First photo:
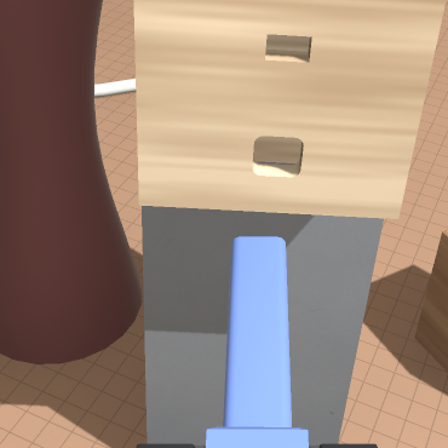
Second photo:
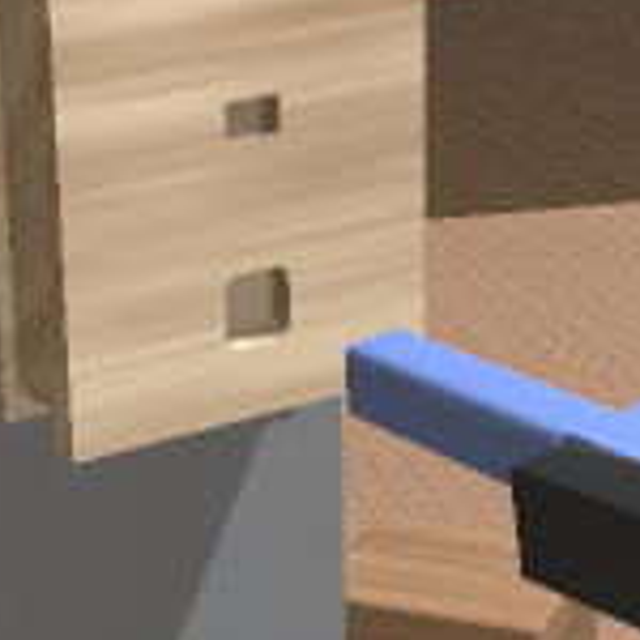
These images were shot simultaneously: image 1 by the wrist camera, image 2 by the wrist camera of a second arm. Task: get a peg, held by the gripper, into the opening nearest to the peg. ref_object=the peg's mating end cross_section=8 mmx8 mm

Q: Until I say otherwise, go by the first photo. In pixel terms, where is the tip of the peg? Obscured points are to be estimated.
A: (258, 254)
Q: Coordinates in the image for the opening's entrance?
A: (277, 157)
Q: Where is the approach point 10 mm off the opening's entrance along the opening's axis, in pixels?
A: (278, 192)
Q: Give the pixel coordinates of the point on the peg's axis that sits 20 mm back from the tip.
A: (257, 360)
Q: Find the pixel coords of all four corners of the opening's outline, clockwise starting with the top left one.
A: (254, 135), (304, 138), (299, 177), (251, 175)
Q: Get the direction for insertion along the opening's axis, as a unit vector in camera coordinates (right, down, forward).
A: [0.01, -0.58, 0.81]
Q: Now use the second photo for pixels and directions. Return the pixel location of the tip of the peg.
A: (375, 371)
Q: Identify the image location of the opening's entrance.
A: (257, 308)
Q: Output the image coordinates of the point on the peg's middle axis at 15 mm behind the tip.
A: (472, 412)
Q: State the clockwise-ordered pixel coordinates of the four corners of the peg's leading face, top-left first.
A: (344, 348), (400, 330), (404, 393), (349, 412)
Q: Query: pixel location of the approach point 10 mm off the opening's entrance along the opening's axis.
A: (311, 329)
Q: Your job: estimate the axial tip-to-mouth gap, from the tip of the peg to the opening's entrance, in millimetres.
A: 25.3
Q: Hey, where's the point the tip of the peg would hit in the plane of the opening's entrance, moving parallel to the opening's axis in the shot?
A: (233, 312)
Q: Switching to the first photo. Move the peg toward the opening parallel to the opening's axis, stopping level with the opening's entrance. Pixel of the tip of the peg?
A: (259, 155)
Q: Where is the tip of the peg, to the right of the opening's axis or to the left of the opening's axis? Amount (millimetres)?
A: 3.2 mm left
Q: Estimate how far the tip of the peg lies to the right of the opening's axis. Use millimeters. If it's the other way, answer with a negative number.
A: -3.2
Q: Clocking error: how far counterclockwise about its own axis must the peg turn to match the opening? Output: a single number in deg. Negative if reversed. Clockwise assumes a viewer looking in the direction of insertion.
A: -4
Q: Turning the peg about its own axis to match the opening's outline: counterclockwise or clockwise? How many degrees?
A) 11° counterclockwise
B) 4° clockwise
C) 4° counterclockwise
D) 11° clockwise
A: B
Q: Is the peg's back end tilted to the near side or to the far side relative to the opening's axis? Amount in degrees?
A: 0°
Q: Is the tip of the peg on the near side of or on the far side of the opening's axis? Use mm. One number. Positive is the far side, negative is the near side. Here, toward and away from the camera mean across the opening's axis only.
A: -0.4
